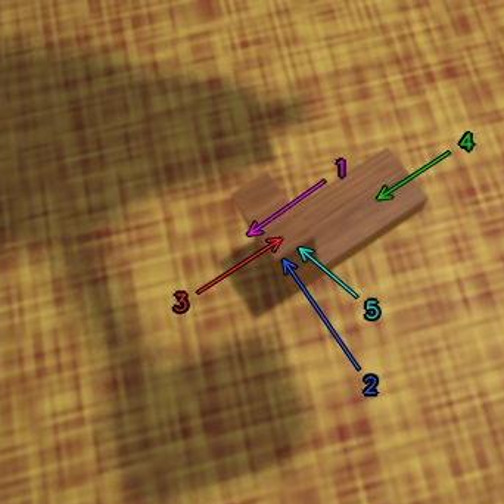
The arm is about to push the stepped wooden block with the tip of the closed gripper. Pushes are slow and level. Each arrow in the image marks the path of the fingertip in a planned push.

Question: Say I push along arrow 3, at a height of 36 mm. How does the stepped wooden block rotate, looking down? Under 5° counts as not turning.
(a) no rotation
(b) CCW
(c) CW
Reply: a
